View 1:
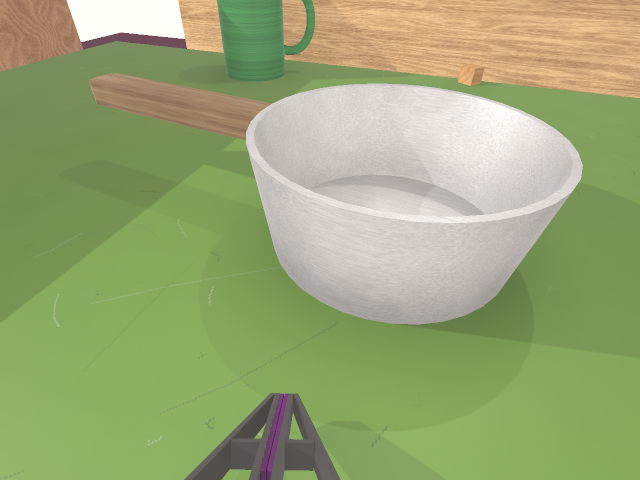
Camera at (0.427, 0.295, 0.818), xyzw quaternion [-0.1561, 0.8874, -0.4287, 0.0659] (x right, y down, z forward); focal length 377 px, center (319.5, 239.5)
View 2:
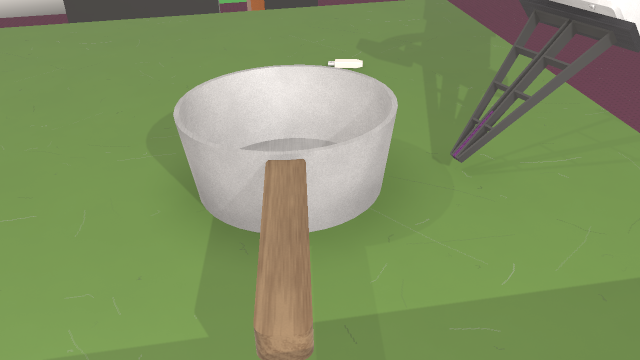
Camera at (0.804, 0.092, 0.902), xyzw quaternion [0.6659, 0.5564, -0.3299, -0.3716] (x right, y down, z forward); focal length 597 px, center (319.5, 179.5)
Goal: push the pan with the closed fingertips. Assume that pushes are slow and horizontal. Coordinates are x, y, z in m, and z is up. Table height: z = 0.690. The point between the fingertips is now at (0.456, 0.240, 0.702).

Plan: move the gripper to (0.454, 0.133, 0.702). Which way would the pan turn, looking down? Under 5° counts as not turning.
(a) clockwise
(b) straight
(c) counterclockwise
b

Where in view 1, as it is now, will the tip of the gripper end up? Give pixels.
(370, 221)

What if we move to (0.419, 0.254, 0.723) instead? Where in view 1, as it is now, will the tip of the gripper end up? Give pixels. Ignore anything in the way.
(402, 460)

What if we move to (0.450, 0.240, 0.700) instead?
(302, 410)

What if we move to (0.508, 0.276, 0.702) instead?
(66, 456)
